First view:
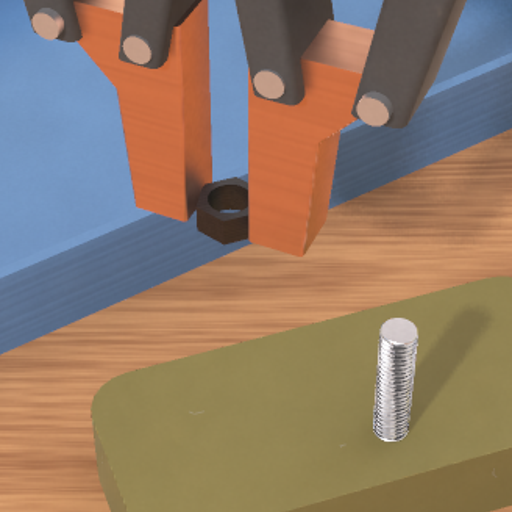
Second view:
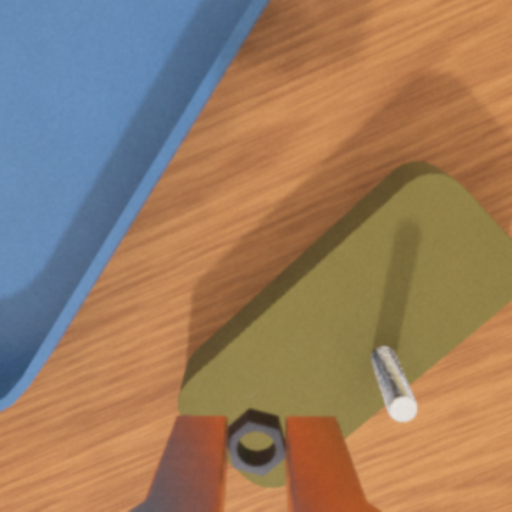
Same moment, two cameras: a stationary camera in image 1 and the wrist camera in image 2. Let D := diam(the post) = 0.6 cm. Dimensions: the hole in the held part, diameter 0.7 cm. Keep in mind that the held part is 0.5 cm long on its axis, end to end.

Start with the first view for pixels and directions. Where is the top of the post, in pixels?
(399, 330)
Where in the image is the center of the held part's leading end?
(230, 223)
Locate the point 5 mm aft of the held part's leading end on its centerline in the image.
(229, 199)
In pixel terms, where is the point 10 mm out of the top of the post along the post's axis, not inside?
(403, 283)
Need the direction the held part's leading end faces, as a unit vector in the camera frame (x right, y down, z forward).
[0.07, 0.75, 0.66]
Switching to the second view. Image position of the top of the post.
(403, 409)
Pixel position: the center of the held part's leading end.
(256, 433)
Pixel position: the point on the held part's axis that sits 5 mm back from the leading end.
(256, 449)
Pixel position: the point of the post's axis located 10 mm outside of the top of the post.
(414, 438)
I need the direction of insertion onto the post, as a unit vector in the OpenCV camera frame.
[0.01, -0.25, 0.97]
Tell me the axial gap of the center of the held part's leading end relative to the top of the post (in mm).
10.7 mm
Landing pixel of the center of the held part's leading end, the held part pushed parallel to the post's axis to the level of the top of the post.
(257, 403)
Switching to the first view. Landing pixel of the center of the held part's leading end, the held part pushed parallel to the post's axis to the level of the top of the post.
(231, 272)
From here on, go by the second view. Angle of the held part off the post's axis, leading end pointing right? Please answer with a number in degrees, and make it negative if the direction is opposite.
1
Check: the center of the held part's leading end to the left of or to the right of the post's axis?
Left
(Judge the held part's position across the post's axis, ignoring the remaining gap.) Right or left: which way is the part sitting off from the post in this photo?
left
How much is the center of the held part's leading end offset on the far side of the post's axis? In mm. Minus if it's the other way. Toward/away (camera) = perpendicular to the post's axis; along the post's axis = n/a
-6.9
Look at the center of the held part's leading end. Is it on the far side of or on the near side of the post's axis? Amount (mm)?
Near side, 6.9 mm
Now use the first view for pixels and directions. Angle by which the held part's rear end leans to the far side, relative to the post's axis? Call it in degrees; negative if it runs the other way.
1
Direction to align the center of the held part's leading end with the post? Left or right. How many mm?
Right, 26.8 mm
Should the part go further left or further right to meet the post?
right
